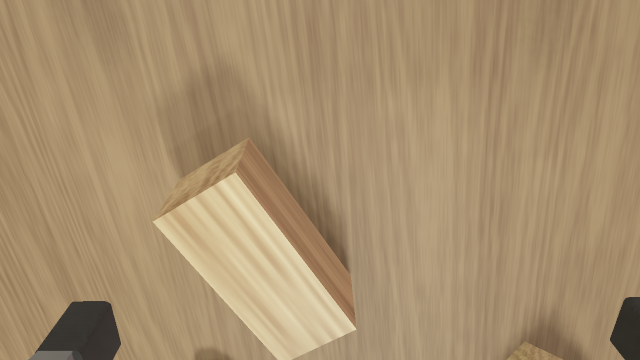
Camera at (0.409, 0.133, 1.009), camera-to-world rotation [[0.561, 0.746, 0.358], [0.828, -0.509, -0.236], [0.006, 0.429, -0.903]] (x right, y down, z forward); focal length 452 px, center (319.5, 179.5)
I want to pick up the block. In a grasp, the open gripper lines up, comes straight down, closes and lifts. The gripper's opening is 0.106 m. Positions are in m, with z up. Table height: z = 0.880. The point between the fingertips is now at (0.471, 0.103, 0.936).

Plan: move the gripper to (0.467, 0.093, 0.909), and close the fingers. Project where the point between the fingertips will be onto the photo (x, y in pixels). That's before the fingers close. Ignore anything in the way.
(315, 256)

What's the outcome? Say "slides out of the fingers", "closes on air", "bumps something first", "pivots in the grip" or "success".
closes on air
